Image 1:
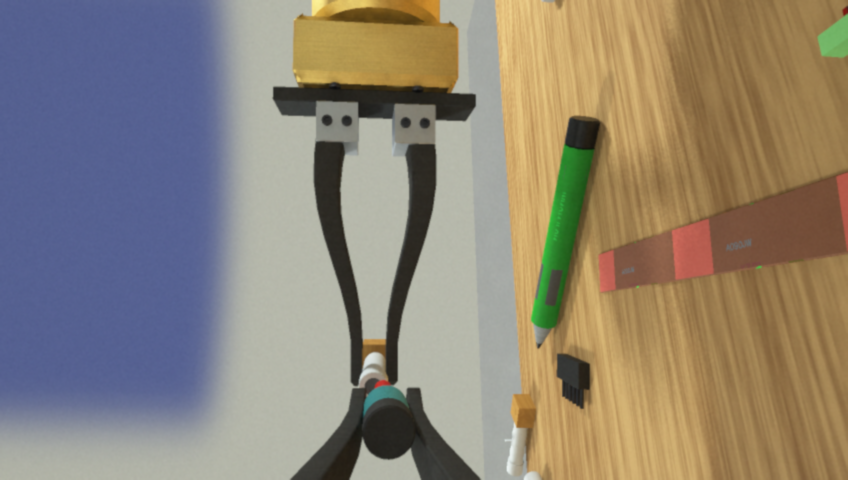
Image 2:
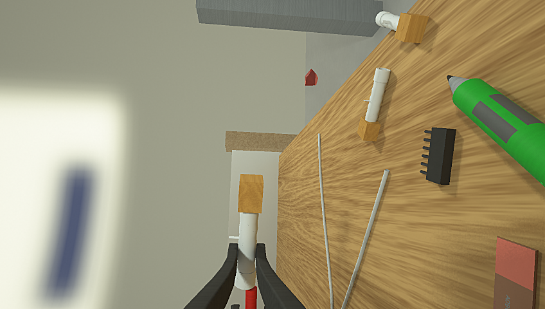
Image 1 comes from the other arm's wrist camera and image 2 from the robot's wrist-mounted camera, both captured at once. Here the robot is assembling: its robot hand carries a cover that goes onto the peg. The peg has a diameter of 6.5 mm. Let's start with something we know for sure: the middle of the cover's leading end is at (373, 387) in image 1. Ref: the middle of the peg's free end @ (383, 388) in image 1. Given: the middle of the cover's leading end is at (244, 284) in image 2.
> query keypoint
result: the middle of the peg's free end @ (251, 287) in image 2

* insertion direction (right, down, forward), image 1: [0.10, -0.08, -0.99]
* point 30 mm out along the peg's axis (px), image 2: (252, 236)
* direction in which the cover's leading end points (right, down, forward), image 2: [-0.07, 0.99, 0.15]
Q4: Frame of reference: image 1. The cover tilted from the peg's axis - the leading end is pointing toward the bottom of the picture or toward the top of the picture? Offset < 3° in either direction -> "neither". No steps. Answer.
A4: neither
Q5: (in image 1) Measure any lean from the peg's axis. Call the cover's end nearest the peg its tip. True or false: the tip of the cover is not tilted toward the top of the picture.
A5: True
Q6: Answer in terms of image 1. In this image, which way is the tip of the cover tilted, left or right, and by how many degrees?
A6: Left, 2 degrees
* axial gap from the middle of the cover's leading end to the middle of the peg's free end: 2.3 mm
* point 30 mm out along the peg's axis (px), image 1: (380, 372)
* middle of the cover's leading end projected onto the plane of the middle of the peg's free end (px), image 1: (373, 388)
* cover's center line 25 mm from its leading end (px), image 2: (247, 241)
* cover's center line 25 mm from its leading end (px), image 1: (374, 371)
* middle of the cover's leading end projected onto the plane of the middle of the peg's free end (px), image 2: (244, 288)
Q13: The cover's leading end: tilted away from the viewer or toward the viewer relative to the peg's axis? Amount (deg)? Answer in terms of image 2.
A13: 2° away
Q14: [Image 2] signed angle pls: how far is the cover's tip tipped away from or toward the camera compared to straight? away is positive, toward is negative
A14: +2°
